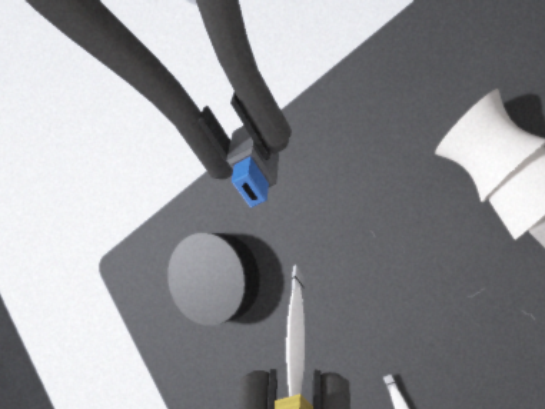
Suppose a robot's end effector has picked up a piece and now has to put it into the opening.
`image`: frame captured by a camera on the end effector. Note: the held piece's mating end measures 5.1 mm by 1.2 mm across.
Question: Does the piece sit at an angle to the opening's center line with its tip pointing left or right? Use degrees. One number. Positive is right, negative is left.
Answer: 0

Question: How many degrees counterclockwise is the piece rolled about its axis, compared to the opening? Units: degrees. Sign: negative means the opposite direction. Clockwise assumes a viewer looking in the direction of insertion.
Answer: +1

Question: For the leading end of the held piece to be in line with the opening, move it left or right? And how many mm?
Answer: 14.3 mm left

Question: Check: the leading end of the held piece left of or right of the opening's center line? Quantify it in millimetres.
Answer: 14.3 mm right

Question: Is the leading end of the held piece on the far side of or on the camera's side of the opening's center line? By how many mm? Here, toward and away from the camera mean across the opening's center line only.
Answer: 22.6 mm to the far side

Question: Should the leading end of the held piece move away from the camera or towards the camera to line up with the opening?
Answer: Towards

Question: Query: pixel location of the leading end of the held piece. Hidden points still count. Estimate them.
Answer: (298, 270)

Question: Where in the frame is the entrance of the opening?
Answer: (249, 191)

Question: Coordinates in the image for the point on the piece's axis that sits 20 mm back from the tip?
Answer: (296, 324)

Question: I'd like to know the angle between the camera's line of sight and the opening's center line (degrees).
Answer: 35

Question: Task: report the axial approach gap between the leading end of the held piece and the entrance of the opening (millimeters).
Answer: 2.8

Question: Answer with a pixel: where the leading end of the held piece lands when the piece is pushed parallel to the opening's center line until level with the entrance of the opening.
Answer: (298, 264)
